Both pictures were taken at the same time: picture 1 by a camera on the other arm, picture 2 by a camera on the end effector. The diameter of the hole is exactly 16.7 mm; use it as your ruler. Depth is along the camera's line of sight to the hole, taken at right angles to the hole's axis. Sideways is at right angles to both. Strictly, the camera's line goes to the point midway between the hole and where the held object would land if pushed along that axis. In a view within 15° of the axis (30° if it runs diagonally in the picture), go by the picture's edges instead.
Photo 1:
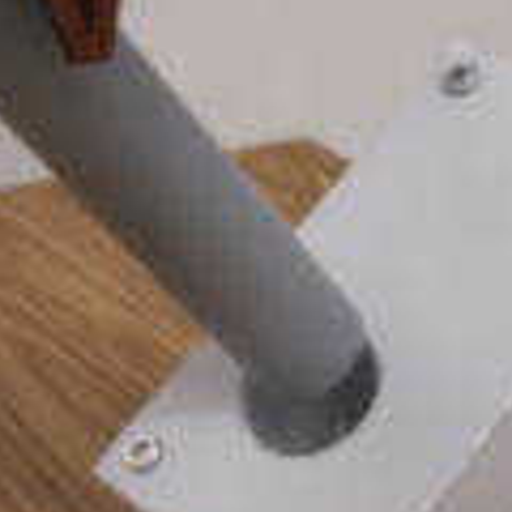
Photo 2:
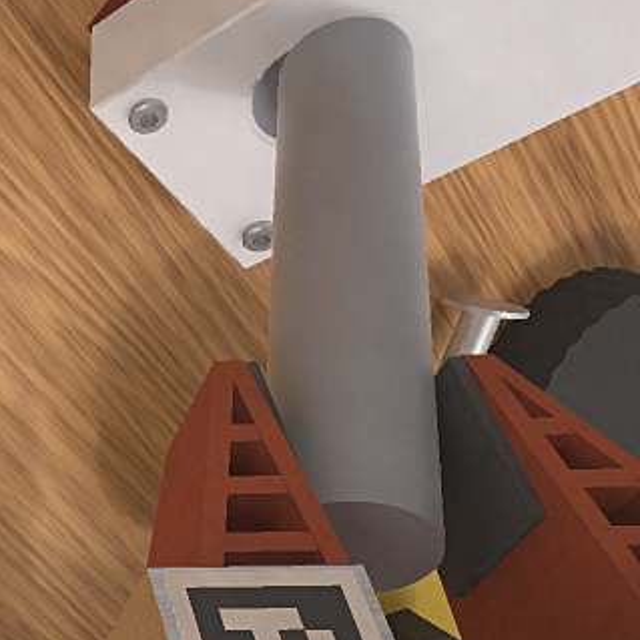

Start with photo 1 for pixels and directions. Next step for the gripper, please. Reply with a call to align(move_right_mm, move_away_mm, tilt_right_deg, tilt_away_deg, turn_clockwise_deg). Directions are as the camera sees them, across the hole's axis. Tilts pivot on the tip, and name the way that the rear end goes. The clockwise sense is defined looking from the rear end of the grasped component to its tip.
align(-3.0, -4.0, 4, -5, 0)
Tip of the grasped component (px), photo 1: [307, 346]
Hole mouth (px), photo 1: [307, 389]
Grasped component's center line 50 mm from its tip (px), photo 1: [62, 74]
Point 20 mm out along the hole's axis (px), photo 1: [234, 295]
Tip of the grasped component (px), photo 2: [344, 70]
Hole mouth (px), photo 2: [323, 96]
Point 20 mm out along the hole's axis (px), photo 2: [336, 198]
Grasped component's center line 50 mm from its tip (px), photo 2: [347, 344]
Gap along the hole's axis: 1 mm
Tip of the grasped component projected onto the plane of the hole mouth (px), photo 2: [343, 64]
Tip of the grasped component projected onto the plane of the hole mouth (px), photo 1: [311, 352]
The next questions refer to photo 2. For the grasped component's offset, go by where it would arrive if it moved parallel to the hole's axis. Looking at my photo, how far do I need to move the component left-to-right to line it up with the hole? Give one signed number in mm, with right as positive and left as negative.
-3 mm
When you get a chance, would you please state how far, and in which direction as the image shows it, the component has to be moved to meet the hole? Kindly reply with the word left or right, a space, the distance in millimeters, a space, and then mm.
left 3 mm
